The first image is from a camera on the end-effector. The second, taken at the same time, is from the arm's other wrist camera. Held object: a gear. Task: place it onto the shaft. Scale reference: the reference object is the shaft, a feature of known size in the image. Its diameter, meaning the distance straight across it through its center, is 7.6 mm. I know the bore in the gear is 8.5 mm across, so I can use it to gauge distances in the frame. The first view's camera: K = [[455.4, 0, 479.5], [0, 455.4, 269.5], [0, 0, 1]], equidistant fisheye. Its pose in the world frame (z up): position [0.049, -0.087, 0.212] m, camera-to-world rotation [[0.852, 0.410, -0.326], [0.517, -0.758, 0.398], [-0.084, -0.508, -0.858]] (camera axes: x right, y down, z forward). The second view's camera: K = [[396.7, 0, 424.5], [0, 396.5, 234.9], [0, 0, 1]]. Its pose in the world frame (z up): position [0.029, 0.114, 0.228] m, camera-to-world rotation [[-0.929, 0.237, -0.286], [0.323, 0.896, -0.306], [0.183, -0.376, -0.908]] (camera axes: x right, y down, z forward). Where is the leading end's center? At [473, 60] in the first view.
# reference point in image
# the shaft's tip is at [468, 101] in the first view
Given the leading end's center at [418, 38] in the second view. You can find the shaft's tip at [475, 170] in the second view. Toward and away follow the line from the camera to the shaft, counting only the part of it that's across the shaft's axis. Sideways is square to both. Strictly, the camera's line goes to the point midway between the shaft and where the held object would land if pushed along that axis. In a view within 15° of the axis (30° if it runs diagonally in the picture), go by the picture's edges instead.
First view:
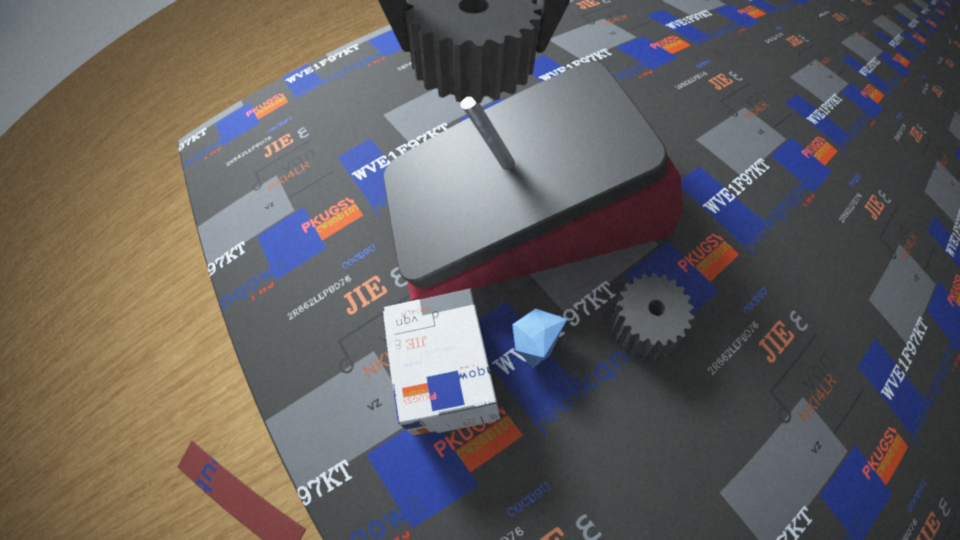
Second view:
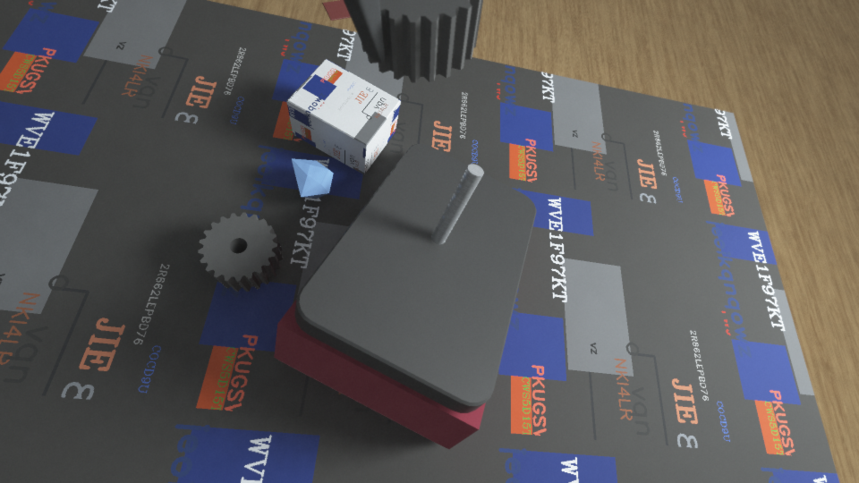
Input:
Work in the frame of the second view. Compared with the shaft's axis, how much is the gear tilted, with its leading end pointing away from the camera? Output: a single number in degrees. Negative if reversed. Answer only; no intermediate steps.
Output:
22

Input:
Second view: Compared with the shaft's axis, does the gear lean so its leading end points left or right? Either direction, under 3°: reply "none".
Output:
Right
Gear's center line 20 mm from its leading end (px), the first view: [473, 9]
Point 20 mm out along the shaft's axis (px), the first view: [448, 70]
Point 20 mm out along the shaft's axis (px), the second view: [496, 132]
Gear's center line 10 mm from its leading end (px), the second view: [418, 11]
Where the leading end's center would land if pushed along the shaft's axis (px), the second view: [386, 143]
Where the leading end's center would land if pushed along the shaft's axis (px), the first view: [521, 144]

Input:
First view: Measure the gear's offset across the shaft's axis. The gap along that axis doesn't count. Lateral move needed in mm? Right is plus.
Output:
-9.4 mm
